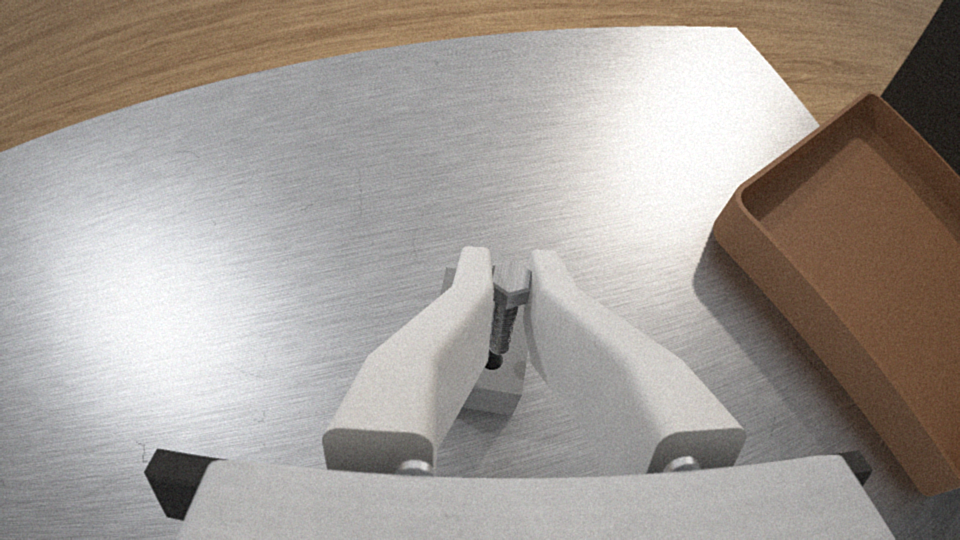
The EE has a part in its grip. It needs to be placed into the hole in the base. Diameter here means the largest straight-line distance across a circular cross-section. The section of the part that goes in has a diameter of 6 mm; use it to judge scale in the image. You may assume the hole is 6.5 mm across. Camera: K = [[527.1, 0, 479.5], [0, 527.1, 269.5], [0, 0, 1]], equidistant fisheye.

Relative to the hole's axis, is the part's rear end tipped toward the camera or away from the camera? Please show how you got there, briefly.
Leading end at (499, 345)
30 mm back along its center line: (511, 277)
If it were straight, that would be at (512, 294)
The difference has a component of 16.2 px away from the camera
At about 3.88 px/mm, that's 16.2 / 3.88 = 4.2 mm
Its rear end leans asin(4.2 / 30) = 8° that way, so its leading end points toward the camera
Answer: away

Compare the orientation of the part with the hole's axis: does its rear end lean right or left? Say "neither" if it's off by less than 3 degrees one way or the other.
neither

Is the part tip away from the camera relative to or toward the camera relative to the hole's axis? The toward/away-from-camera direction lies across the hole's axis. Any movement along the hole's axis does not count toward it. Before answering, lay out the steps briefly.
Leading end at (499, 345), hole at (491, 359)
Gap along the axis ≈ 8.6 mm
Pushed straight in, it lands at (496, 357)
Its miss has a component of 3.3 px away from the camera
Scale that way ≈ 3.23 px/mm
Offset = 3.3 / 3.23 = 1.0 mm
Answer: away
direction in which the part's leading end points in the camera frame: [-0.06, 0.63, 0.78]
